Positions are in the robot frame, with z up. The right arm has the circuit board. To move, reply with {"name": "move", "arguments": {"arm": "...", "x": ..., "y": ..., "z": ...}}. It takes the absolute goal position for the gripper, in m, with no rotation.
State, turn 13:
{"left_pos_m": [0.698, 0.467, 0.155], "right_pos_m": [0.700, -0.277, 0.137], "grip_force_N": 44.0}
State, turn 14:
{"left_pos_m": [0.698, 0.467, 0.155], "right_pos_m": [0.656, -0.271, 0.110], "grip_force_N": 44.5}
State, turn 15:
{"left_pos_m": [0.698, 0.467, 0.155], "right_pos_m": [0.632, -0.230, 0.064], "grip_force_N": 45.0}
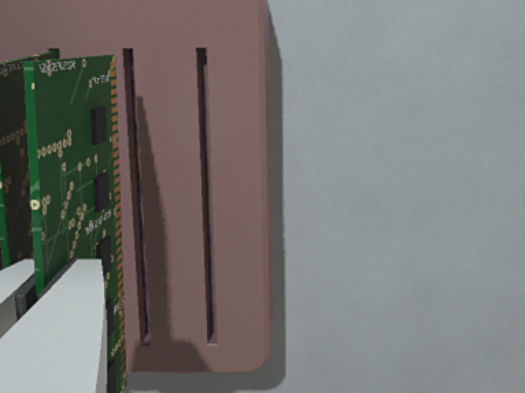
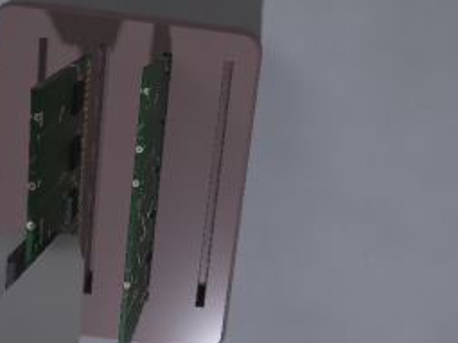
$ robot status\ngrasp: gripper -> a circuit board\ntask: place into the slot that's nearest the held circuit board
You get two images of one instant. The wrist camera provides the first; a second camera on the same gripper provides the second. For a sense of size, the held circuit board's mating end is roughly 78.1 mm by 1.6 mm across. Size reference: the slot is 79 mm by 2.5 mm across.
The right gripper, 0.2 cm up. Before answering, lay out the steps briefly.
Now at [0.632, -0.230, 0.064]
Move by [0.000, 0.000, 0.002]
x: 0.632 + 0.000 = 0.632
y: -0.230 + 0.000 = -0.230
z: 0.064 + 0.002 = 0.066
=> {"name": "move", "arguments": {"arm": "right", "x": 0.632, "y": -0.230, "z": 0.066}}
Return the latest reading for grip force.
45.0 N
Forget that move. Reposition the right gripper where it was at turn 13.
{"name": "move", "arguments": {"arm": "right", "x": 0.700, "y": -0.277, "z": 0.137}}
